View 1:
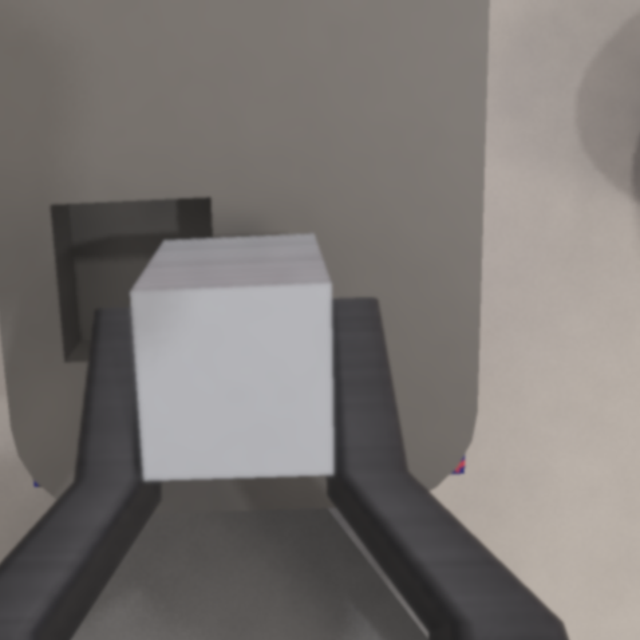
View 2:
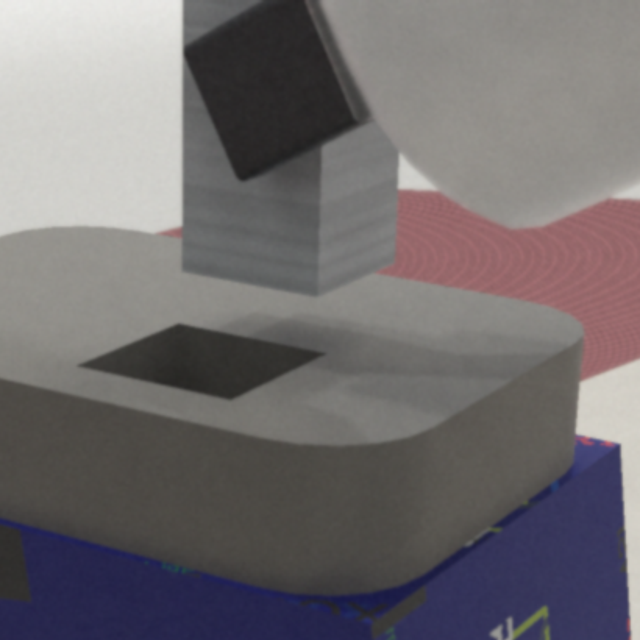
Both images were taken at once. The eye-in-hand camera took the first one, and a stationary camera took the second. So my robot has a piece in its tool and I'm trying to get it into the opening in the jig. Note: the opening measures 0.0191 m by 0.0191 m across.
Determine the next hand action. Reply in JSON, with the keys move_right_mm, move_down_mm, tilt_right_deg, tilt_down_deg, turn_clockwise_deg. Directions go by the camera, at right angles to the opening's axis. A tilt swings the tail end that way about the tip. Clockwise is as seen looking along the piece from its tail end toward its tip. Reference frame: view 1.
{"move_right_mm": -12.9, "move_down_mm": -2.0, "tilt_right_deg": 0, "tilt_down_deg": 0, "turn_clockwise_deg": 0}
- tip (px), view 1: [241, 311]
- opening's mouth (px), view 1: [135, 282]
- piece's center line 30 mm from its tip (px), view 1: [235, 373]
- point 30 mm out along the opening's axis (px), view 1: [102, 332]
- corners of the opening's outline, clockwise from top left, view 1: [49, 204], [211, 196], [218, 356], [64, 362]
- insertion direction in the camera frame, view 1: [0.05, -0.33, 0.94]
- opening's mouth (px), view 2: [203, 359]
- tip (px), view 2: [289, 267]
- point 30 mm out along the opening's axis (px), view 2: [205, 68]
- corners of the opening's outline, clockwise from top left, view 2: [75, 366], [178, 323], [327, 353], [231, 400]
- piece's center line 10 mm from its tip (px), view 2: [291, 175]
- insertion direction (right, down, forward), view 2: [-0.03, 0.91, 0.41]
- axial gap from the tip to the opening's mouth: 7.5 mm
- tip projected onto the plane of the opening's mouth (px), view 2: [288, 335]
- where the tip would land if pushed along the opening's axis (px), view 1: [242, 299]
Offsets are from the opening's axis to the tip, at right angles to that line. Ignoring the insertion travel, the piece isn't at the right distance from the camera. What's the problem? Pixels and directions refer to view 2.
It's too far from the camera.
